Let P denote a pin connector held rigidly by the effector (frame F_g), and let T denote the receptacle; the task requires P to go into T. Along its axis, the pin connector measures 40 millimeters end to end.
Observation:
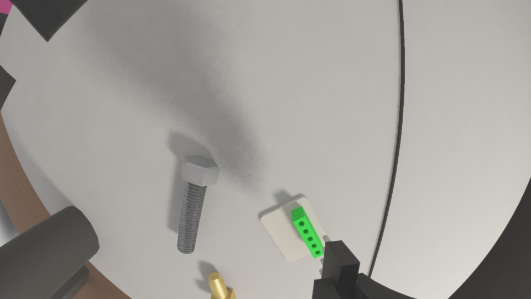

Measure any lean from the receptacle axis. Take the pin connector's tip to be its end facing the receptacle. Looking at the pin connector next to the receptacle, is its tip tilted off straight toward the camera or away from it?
Its tip is tilted off away from the camera.
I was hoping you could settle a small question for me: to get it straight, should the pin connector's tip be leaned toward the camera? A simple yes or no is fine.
Yes
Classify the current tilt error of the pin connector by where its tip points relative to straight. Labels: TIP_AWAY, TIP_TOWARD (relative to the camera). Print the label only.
TIP_AWAY
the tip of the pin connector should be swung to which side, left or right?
right
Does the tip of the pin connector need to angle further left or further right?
Further right
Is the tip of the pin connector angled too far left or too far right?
Too far left
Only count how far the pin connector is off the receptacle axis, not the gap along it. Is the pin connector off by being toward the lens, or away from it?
Toward the lens, 5.0 mm.
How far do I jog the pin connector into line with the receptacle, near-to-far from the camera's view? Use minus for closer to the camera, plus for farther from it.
+5.0 mm
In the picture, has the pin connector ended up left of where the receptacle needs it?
No
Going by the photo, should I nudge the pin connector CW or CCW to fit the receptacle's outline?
Nudge it 28° CCW.
